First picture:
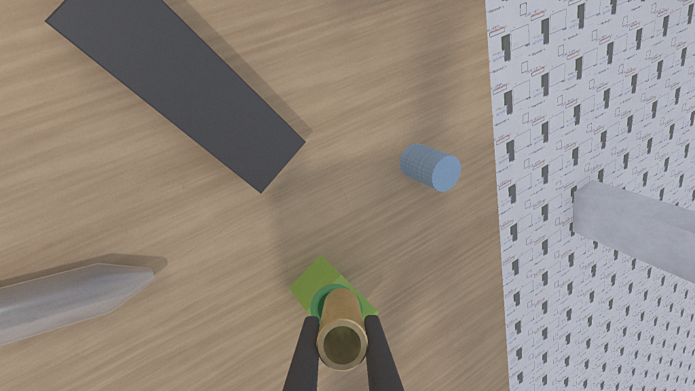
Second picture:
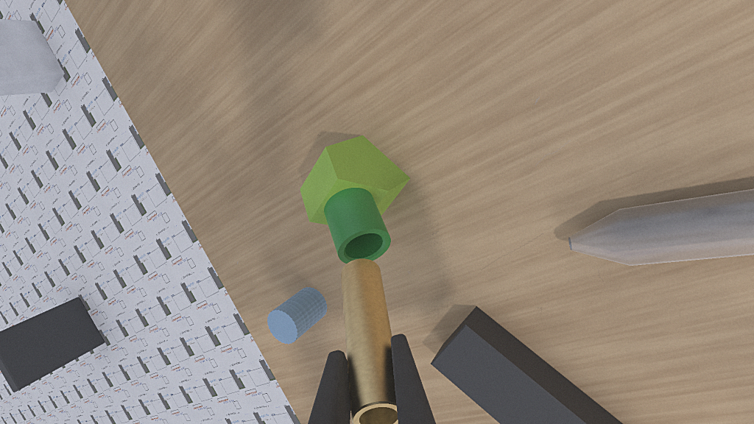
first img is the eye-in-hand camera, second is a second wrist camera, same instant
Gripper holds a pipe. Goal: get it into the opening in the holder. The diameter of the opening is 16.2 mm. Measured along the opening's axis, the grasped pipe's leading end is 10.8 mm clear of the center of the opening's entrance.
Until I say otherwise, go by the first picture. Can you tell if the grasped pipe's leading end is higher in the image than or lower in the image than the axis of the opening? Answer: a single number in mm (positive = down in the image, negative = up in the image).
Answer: -0.3
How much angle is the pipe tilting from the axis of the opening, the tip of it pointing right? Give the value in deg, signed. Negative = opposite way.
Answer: -8
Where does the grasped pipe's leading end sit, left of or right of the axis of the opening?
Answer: right
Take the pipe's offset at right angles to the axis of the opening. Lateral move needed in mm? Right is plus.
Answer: -5.1 mm
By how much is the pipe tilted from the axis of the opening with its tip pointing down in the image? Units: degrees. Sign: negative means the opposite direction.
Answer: -15
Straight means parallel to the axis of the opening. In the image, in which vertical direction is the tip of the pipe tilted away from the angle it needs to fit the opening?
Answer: Up
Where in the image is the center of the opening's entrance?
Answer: (334, 308)
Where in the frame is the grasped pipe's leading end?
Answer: (341, 305)
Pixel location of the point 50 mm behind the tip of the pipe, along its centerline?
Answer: (342, 336)
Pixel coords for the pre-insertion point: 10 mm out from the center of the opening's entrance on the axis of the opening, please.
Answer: (330, 306)
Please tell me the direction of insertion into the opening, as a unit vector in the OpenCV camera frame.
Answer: [0.13, 0.31, 0.94]
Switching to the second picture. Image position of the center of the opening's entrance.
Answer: (364, 247)
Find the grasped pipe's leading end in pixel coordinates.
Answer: (360, 273)
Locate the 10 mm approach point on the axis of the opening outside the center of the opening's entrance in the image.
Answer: (372, 266)
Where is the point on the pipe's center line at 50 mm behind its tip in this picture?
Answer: (374, 386)
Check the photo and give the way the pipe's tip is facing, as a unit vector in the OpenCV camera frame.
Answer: [-0.11, -0.58, 0.81]
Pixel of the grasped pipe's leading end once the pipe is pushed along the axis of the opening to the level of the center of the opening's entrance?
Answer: (353, 252)
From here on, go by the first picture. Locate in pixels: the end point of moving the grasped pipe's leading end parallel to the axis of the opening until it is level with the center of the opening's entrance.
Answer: (344, 307)
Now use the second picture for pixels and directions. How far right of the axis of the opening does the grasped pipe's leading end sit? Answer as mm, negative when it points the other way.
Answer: -5.1
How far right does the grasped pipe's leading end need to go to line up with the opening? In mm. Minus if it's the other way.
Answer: +5.1
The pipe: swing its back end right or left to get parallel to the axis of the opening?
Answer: right
